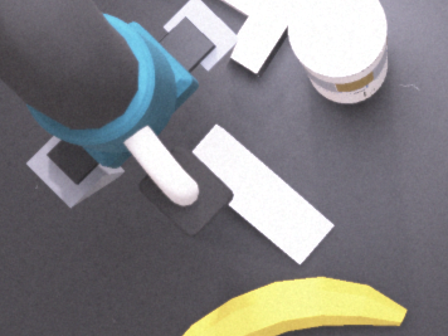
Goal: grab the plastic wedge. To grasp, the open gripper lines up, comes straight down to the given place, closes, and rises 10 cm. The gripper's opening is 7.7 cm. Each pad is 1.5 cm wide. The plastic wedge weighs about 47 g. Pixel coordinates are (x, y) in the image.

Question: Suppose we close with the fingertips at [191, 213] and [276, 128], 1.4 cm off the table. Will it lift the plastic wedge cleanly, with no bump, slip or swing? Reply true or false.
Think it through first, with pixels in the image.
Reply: Way in: clear.
The fingers overlap it by 1.1 cm from their tips.
Width at the pads: 3.3 cm
Once gripped, the pads press on it head-on.
Weight: about 47 g
Center of mass: [244, 182], 1.0 cm horizontally from the middle of where it's gripped
The pads can hold that.
Answer: true
